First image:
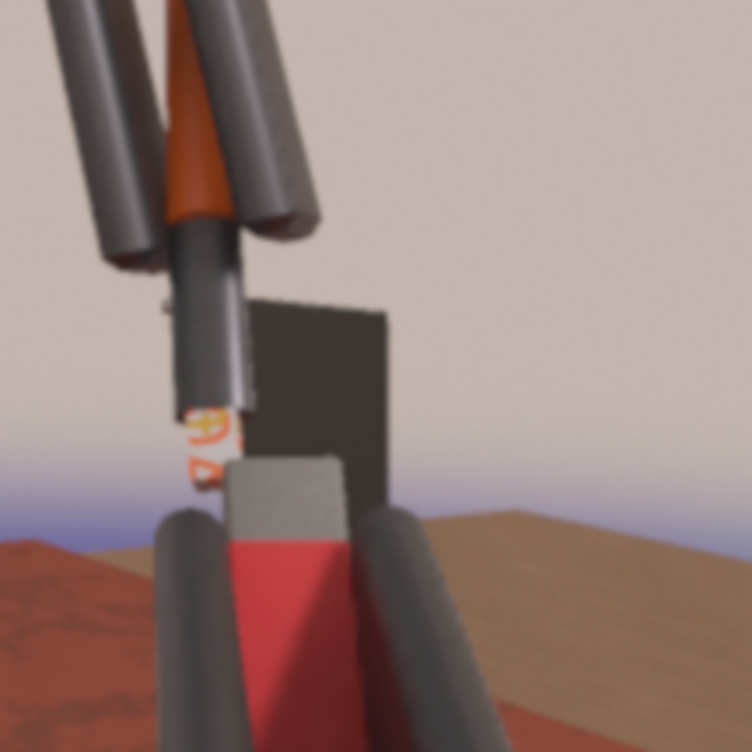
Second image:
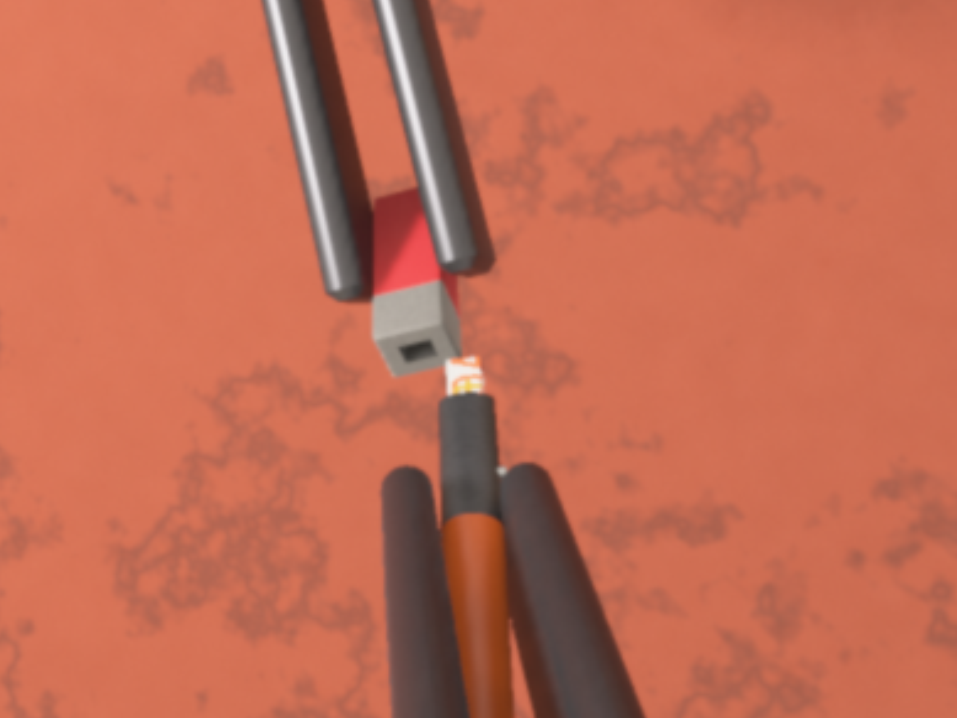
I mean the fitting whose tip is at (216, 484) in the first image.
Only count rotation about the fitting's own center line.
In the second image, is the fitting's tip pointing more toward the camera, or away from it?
Away
